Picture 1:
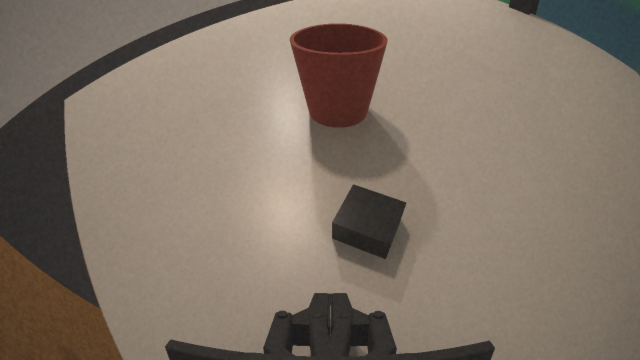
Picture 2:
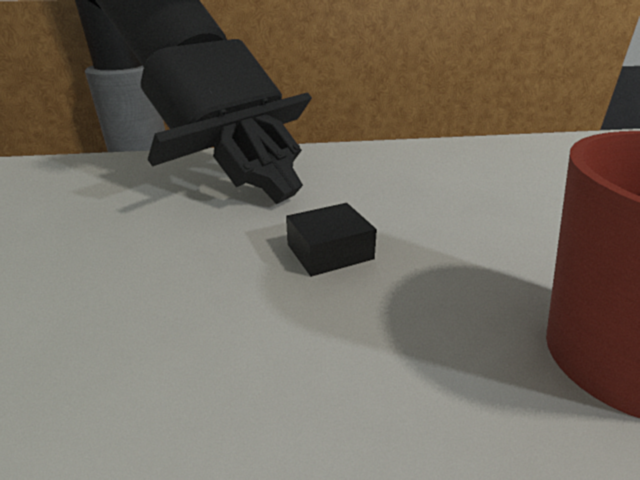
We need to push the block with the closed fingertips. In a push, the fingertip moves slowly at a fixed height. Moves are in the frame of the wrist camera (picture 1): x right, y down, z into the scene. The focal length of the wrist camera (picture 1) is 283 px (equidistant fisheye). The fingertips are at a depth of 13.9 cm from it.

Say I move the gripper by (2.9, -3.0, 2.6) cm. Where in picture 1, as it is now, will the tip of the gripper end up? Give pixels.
(377, 237)

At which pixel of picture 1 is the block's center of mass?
(369, 220)

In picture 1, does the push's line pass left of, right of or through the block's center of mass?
Right of it

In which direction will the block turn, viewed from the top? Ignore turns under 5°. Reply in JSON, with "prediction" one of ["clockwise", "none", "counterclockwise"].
{"prediction": "counterclockwise"}
